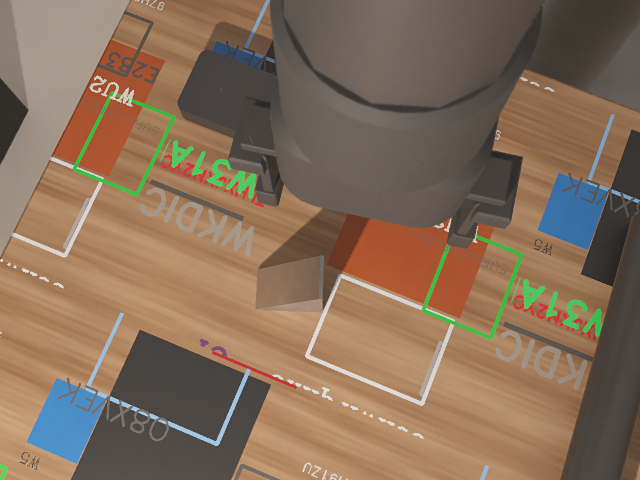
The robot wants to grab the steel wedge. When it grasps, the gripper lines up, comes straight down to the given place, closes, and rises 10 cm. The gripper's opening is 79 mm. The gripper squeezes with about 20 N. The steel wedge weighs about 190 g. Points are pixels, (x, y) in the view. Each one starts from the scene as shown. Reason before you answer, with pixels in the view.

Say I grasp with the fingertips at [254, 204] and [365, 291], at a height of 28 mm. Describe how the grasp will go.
Way in: clear.
The fingers overlap it by 20 mm from their tips.
They meet a corner or a slope.
That's too steep for friction to hold.
Answer: It slips out as the fingers close.

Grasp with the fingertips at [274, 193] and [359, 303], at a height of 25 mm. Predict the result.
Way in: clear.
The fingers overlap it by 23 mm from their tips.
They meet a corner or a slope.
That's too steep for friction to hold.
Answer: It slips out as the fingers close.
